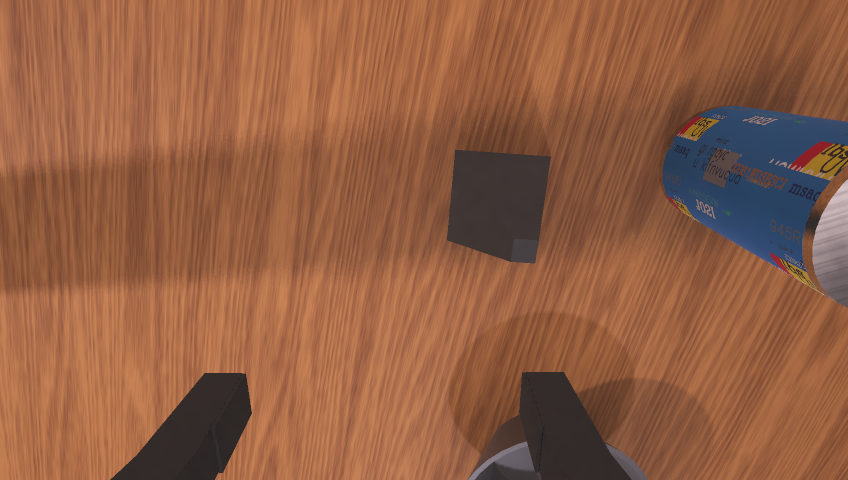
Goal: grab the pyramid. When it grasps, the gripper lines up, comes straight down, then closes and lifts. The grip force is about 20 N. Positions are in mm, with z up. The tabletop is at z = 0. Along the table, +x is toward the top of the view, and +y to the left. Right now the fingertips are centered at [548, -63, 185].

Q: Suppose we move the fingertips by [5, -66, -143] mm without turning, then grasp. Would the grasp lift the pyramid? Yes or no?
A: Yes

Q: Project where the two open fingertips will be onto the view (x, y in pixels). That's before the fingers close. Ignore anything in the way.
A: [468, 209] and [597, 209]

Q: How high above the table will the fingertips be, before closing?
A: 42 mm
